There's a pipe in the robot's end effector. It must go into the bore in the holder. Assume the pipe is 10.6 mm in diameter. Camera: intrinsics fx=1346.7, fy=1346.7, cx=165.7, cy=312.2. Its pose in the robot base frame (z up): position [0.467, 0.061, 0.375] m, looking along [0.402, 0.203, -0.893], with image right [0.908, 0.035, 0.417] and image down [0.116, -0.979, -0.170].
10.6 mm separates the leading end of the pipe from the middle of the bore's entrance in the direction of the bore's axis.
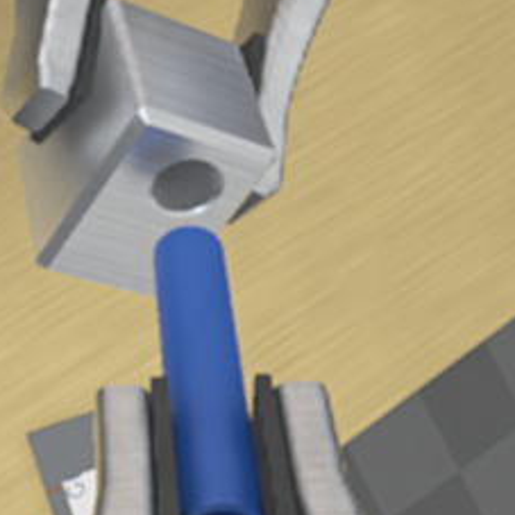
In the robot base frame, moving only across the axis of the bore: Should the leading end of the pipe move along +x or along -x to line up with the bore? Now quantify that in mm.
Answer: +x, 0.5 mm

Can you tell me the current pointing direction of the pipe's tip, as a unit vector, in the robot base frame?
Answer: [0.20, 0.75, -0.63]

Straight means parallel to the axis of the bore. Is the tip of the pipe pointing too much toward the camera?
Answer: No

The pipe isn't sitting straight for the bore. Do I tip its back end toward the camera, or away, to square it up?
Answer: Away

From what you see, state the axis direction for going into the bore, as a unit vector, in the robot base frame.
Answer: [0.00, 0.85, -0.53]

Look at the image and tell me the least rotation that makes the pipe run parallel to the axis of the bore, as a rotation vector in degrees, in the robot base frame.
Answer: [8, 6, 10]

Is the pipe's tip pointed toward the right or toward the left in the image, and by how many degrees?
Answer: Toward the right, 5°

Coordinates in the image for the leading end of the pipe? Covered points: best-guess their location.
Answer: [188, 255]

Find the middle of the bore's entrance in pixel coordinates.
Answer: [186, 188]

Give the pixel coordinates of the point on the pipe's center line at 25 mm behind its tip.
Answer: [201, 363]

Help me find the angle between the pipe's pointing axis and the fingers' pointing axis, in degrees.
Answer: 0°

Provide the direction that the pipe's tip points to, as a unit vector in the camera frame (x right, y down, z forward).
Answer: [-0.05, -0.61, 0.79]

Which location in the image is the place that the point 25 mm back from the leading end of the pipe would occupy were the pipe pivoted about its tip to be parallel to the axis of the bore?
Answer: [225, 386]

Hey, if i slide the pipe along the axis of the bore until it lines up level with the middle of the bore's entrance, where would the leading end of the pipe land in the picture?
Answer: [174, 205]
